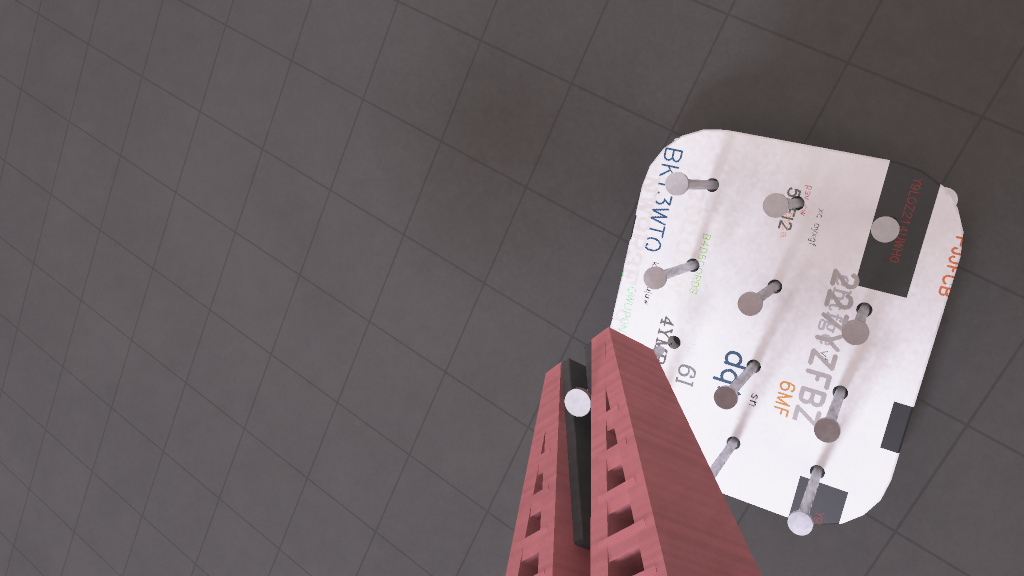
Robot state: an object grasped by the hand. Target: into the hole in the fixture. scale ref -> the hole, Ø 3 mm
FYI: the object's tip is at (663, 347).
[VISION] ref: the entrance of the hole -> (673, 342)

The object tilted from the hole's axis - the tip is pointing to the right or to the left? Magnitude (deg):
right, 1°

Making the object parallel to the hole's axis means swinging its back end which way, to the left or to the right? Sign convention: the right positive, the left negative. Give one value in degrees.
+1

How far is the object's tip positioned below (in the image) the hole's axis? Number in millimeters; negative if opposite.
-2.4

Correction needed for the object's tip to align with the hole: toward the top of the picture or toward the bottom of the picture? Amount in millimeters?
down, 2.4 mm

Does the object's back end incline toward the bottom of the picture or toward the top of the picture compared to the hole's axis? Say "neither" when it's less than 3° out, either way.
neither

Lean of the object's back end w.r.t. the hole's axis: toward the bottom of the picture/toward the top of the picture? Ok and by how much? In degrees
down, 1°

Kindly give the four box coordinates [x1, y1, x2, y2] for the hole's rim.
[667, 335, 680, 348]

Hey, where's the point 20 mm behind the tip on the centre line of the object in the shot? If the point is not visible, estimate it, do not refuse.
(631, 368)

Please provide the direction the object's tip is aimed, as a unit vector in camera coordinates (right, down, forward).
[0.45, -0.11, 0.88]

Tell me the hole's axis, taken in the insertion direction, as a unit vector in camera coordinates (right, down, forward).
[0.44, -0.10, 0.89]

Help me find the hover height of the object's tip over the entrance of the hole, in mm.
19.4 mm

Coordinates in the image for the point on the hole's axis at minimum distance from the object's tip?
(648, 358)

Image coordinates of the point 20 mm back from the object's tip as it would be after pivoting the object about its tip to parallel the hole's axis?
(632, 367)

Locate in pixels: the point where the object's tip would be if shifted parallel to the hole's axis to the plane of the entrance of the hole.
(687, 332)
